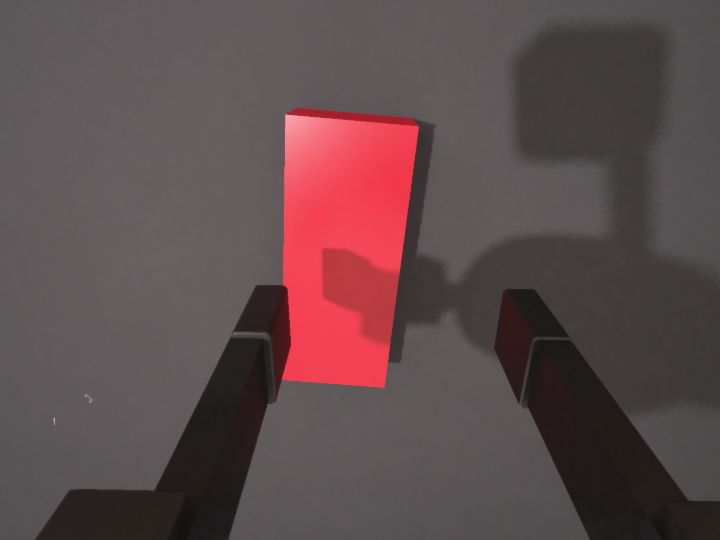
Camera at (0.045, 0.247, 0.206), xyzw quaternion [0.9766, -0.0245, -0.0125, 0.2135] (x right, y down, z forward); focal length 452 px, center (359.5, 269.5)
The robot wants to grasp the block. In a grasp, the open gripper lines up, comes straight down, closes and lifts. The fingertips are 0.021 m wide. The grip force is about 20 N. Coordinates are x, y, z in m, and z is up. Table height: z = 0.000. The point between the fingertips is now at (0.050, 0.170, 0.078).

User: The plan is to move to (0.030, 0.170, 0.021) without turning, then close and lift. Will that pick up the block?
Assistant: Yes
